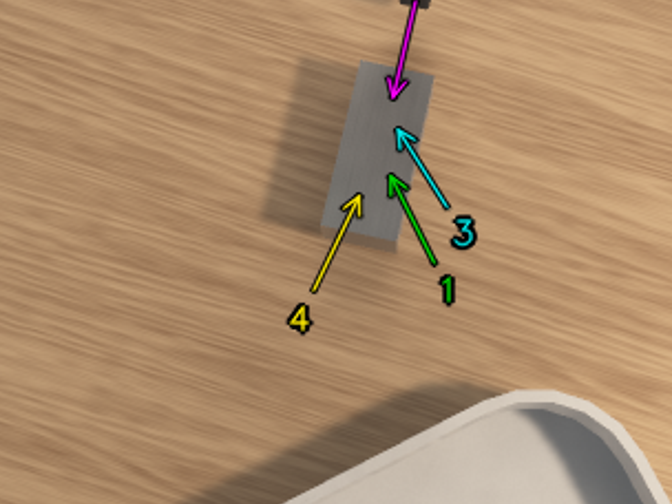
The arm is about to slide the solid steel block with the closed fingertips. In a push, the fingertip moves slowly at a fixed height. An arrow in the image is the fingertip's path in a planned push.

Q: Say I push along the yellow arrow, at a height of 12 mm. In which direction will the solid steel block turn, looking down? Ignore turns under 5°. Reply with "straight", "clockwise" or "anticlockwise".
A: straight

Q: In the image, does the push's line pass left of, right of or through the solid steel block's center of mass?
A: Through it

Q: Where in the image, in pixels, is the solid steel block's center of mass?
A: (378, 157)

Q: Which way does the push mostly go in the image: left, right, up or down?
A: up
